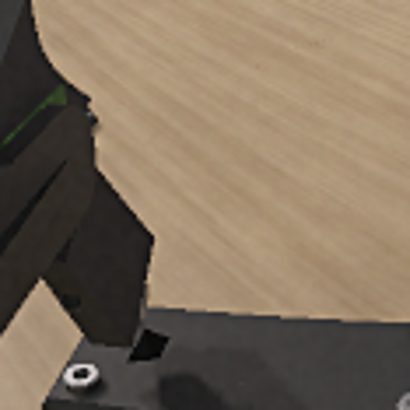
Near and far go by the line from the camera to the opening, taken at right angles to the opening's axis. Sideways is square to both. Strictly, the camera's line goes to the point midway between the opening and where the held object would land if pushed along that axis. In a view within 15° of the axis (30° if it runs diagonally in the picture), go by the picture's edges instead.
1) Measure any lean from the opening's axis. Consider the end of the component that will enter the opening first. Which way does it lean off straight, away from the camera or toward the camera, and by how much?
Away from the camera, 28.8°
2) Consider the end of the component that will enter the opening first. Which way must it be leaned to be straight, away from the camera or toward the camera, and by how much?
Toward the camera, 28.8°
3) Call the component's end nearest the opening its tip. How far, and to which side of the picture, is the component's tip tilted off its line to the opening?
13.2° to the right
